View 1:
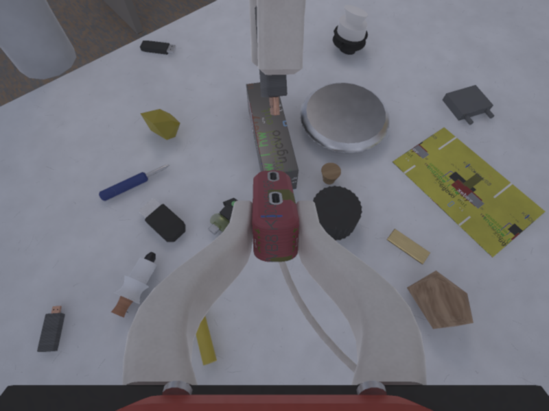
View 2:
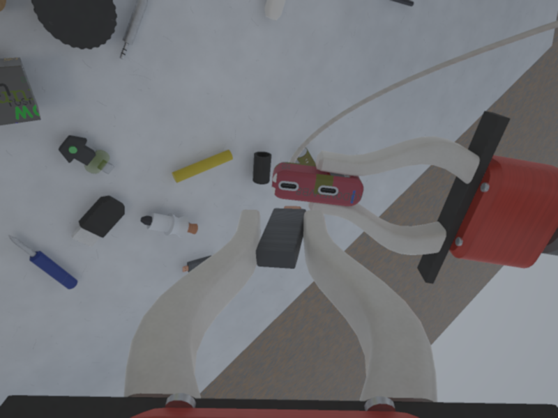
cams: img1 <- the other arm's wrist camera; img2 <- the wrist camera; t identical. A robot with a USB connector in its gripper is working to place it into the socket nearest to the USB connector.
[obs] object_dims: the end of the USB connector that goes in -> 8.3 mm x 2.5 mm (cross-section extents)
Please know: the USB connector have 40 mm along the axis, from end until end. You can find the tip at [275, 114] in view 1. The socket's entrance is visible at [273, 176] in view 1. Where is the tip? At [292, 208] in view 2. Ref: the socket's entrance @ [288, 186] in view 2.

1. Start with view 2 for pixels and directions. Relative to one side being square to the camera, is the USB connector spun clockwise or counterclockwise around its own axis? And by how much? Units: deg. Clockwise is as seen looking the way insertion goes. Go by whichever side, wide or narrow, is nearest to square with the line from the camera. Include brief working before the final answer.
Across its tip, its midline runs from [284, 207] to [301, 208]
Square to the camera, that would run from [284, 205] to [301, 210]
So it's rolled about 20° counterclockwise
=> counterclockwise, 20°

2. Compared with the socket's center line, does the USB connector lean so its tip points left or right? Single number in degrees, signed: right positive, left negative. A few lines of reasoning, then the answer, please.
Tip at [292, 208]
30 mm back along its center line: [280, 244]
If it were straight, that would be at [294, 242]
The difference has a component of 14.3 px left
At about 2.6 px/mm, that's 14.3 / 2.6 = 5.5 mm
Its tail end leans asin(5.5 / 30) = 11° that way, so its tip points right
=> +11

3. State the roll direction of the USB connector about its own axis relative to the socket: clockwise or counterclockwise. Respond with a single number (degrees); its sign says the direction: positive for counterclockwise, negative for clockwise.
+11

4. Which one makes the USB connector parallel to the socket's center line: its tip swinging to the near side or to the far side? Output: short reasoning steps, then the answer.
Tip at [292, 208]
30 mm back along its center line: [280, 244]
If it were straight, that would be at [294, 242]
The difference has a component of 2.0 px to the far side
At about 2.2 px/mm, that's 2.0 / 2.2 = 0.9 mm
Its tail end leans asin(0.9 / 30) = 2° that way, so its tip points to the near side
=> far side

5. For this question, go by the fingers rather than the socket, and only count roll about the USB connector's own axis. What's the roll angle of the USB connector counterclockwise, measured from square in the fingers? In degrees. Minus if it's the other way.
+5
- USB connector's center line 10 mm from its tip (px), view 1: [273, 88]
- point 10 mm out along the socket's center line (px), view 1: [273, 154]
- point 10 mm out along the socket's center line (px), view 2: [288, 193]
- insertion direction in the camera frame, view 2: [0.01, -0.45, 0.89]
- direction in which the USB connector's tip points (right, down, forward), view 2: [0.19, -0.47, 0.86]
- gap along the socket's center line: 27.6 mm
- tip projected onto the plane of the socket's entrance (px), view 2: [291, 185]
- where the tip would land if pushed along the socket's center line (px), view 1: [274, 177]
